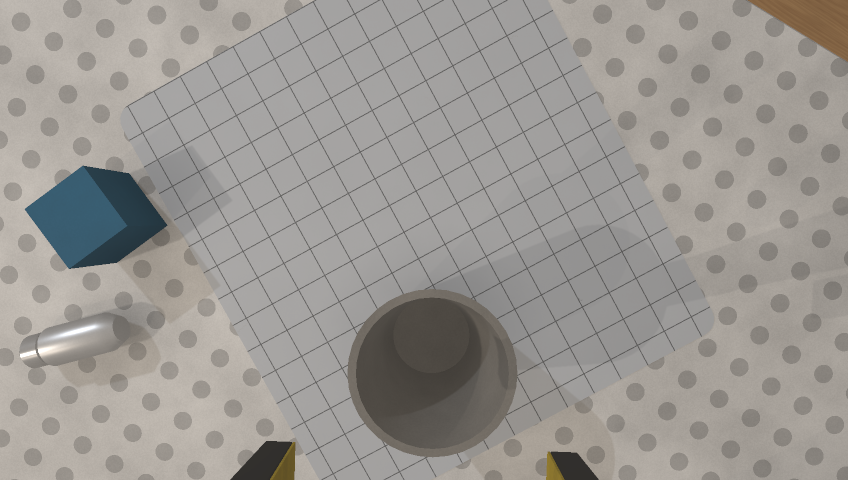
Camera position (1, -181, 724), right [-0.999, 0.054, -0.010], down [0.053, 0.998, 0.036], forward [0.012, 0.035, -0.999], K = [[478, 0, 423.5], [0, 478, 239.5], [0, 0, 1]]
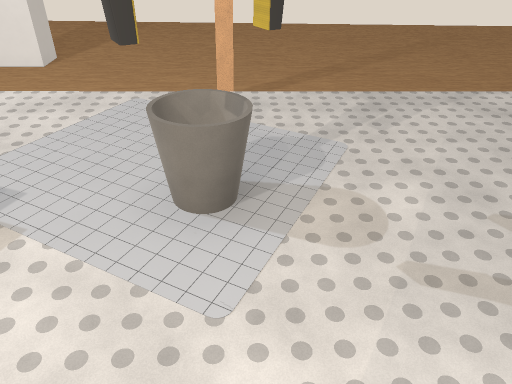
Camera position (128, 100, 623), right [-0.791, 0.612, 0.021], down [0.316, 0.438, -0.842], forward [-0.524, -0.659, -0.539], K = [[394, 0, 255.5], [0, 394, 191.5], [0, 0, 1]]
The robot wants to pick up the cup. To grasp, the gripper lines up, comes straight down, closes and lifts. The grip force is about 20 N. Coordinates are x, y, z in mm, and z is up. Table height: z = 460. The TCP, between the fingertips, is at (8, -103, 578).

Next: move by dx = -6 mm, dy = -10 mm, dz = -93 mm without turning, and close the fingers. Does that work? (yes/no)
yes
